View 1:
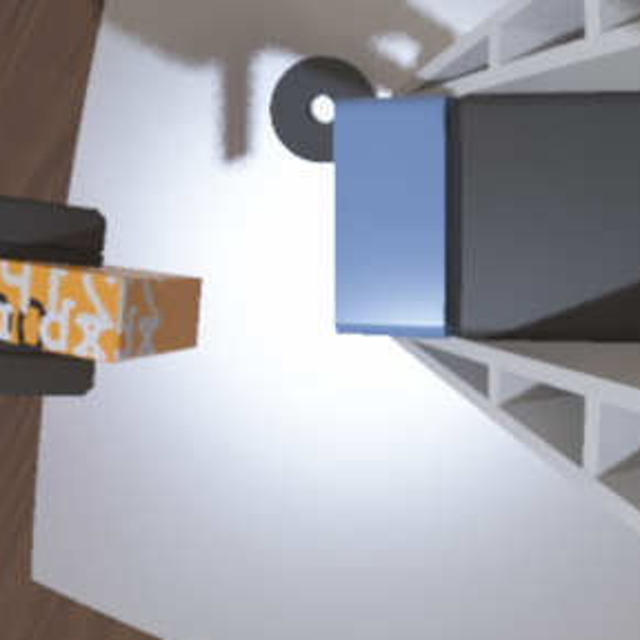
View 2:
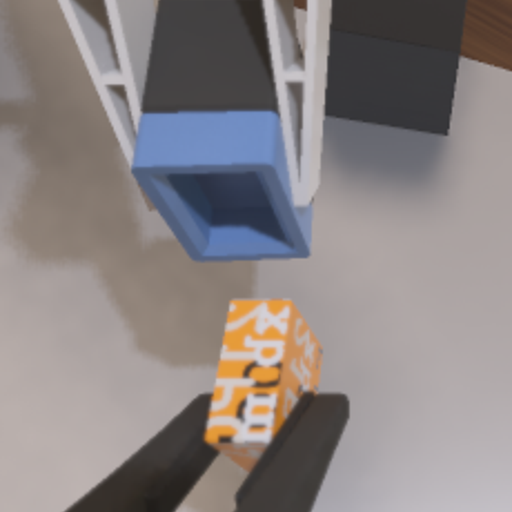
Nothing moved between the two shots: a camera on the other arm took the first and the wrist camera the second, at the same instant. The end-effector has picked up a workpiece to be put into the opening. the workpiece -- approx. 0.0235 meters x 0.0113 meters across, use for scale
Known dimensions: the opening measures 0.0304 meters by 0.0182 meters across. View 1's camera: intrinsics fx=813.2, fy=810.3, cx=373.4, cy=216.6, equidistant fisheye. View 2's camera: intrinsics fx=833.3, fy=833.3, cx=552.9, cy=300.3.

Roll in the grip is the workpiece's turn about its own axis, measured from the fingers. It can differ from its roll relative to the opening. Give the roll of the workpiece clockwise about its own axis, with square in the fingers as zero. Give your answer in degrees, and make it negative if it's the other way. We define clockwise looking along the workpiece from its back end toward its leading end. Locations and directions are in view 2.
0
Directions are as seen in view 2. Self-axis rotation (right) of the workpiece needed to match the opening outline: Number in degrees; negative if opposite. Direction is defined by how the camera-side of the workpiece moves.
4
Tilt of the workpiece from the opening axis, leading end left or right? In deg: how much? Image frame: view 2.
4 deg right
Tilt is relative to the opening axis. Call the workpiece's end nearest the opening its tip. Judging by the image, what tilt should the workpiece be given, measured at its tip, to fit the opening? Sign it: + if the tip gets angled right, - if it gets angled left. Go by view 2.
-4°
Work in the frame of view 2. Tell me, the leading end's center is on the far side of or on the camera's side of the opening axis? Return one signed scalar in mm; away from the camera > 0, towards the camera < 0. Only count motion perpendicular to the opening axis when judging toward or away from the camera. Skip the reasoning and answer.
-11.3
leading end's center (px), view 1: [164, 317]
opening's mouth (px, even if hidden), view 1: [379, 217]
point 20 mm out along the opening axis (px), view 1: [246, 217]
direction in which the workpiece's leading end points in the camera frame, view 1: [0.96, 0.08, -0.27]
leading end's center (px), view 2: [280, 323]
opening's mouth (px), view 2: [229, 217]
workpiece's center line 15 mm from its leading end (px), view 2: [269, 396]
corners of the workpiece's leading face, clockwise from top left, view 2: [234, 299], [290, 299], [320, 345], [271, 345]
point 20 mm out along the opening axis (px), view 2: [221, 299]
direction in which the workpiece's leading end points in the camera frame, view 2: [0.00, -0.90, 0.43]
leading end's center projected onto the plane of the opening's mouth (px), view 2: [288, 196]
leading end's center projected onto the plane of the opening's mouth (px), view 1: [363, 327]
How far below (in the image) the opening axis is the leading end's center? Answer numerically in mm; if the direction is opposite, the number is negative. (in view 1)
14.8
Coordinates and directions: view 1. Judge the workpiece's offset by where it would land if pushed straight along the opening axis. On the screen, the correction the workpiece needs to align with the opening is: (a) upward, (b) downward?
(a) upward
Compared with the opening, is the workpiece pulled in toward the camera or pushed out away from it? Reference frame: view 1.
Pulled in
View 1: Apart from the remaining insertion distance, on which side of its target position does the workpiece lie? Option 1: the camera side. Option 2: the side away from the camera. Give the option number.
1
